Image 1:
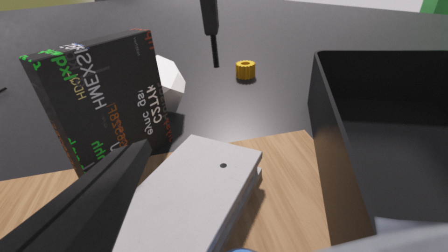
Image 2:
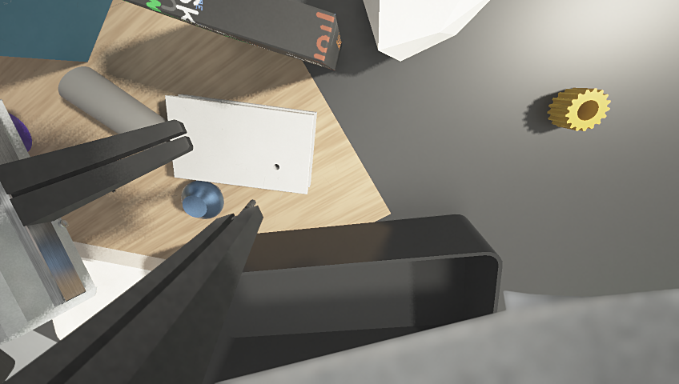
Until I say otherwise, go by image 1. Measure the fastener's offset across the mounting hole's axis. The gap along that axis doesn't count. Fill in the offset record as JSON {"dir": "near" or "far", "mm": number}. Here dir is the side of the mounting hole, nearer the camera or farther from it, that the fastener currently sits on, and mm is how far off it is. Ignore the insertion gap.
{"dir": "far", "mm": 4.3}

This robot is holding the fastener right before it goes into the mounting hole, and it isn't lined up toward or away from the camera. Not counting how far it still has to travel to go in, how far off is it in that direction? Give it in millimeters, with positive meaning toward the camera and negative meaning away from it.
-4.3 mm
